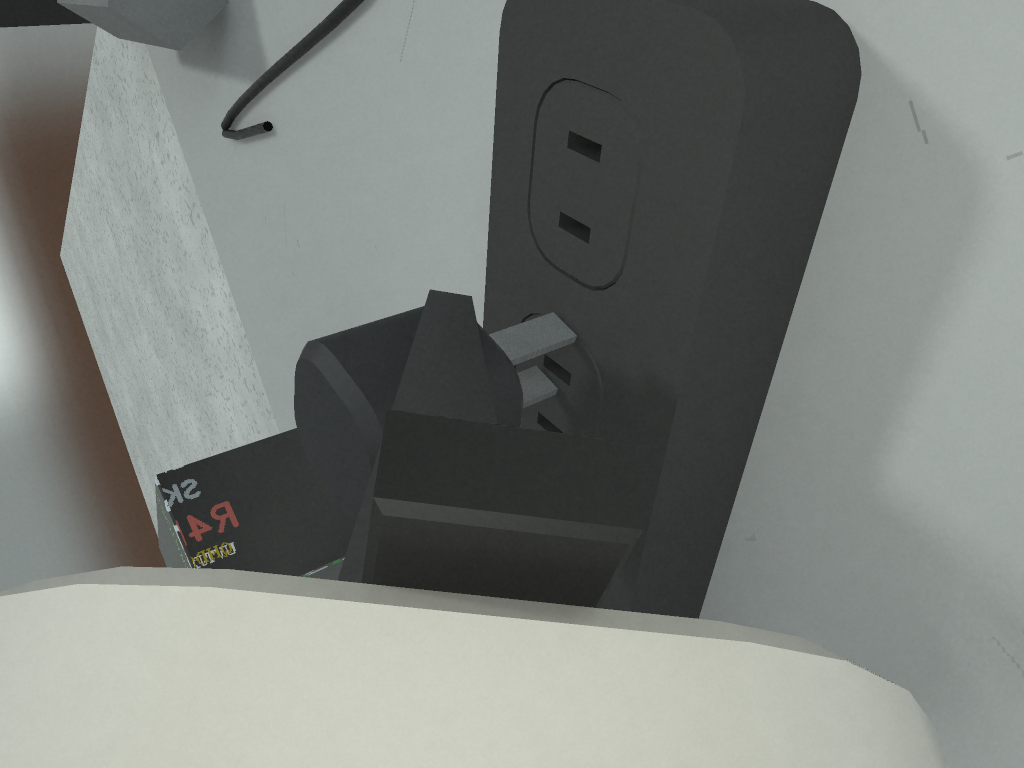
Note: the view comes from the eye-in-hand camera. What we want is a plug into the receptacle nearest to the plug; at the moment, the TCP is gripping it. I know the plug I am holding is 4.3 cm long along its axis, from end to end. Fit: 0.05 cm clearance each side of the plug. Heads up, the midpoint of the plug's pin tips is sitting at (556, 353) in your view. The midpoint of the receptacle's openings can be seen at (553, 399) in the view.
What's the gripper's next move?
Turn the plug 13° anticlockwise, as seen from its back end. Shift the plug 7 mm toward the bottom of the picture and 6 mm further from the camera. Then push it straight in.
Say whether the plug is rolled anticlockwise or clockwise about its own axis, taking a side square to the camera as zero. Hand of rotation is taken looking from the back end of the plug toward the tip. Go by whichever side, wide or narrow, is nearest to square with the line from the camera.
Anticlockwise
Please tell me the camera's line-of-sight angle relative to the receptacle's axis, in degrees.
56°
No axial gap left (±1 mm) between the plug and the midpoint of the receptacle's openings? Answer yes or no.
Yes
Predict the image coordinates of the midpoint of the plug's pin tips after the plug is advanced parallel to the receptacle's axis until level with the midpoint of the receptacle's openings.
(557, 353)
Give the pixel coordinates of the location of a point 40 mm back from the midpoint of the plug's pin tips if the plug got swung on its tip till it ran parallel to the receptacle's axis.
(343, 427)
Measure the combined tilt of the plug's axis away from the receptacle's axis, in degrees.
2°
